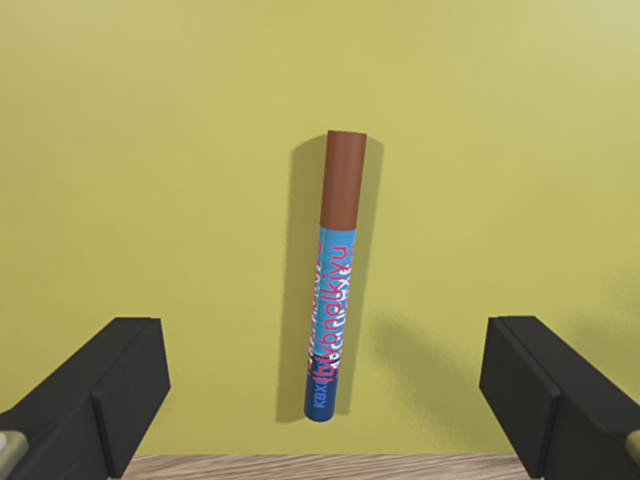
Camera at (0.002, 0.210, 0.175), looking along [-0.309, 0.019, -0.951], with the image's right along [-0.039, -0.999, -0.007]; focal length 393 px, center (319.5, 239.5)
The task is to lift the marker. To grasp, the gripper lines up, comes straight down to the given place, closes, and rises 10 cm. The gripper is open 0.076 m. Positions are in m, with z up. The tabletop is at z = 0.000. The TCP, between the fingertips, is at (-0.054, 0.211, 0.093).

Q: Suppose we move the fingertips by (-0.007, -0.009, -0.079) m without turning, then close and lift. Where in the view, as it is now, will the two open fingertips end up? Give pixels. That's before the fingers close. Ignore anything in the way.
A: (256, 261) and (431, 260)

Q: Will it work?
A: No.

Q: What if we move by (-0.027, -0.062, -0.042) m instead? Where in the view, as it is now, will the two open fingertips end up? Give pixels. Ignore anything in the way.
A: (392, 344) and (604, 343)

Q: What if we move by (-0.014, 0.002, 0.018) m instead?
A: (135, 461) and (501, 461)
